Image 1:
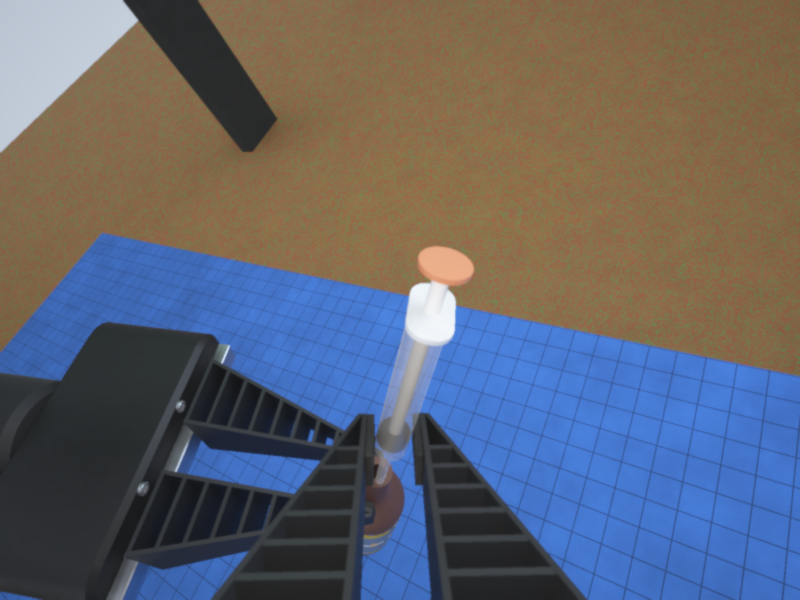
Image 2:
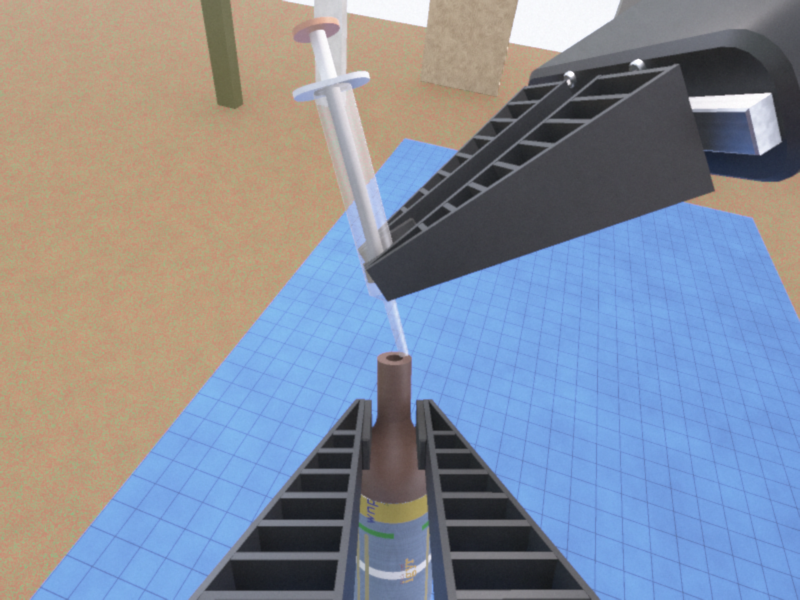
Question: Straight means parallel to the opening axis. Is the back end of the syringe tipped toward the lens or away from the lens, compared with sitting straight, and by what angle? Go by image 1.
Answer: Away from the lens, 15°
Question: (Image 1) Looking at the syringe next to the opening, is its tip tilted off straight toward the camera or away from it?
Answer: Its tip is tilted off toward the camera.
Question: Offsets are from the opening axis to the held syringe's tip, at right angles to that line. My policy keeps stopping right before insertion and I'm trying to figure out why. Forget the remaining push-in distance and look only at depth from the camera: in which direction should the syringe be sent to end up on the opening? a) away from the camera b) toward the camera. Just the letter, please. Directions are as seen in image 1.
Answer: a
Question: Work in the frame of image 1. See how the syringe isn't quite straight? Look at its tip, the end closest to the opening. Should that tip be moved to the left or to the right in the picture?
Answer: Right
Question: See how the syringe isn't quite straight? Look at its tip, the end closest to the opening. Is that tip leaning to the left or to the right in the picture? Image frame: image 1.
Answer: Left
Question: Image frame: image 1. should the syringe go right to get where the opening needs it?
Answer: no
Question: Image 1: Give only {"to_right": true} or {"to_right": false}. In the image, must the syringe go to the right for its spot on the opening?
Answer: {"to_right": false}
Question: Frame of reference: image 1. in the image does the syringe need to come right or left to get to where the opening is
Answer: left
